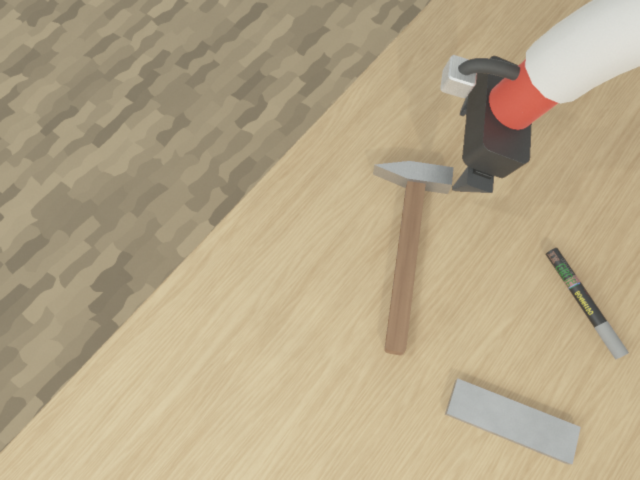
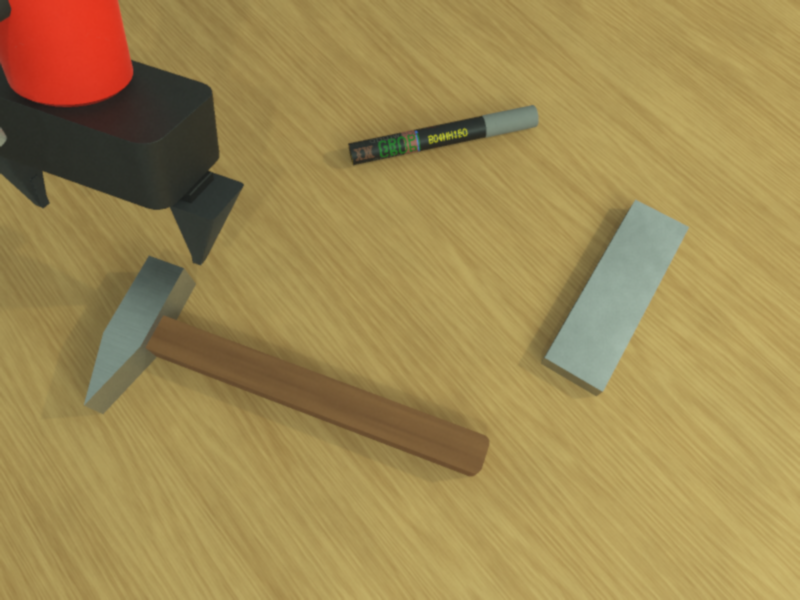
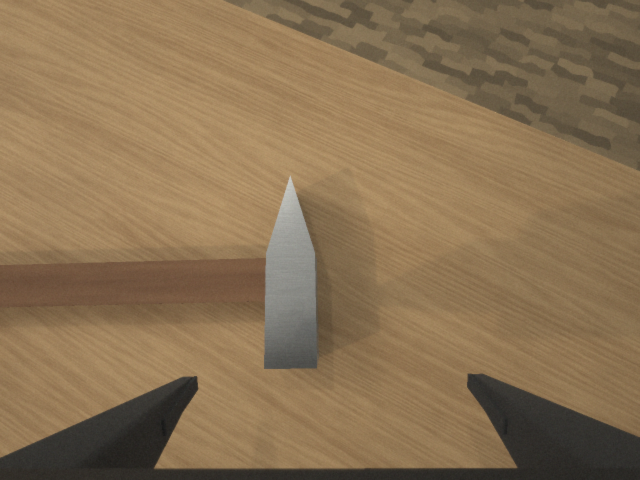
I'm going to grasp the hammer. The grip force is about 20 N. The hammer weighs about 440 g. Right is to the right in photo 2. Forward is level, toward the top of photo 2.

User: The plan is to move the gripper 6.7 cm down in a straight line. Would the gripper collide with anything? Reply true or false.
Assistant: true
